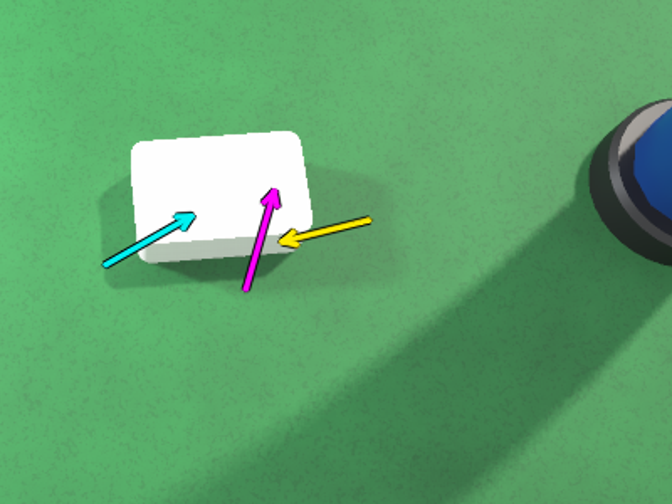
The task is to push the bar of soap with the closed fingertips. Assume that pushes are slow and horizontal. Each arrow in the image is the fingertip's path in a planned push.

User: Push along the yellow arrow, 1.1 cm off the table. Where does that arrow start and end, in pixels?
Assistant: From (368, 220) to (282, 241)

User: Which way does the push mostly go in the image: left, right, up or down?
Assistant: left

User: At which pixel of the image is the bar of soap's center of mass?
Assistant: (218, 197)

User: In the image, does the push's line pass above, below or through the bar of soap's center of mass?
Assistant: Below it

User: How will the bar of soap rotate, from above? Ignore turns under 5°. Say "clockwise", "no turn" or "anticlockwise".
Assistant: clockwise
